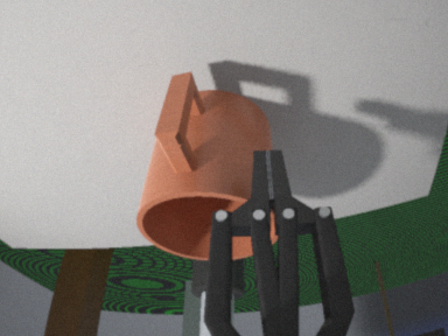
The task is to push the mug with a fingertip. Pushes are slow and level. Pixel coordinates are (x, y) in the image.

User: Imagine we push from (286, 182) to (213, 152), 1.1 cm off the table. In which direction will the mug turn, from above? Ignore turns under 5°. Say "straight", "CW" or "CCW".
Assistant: CW
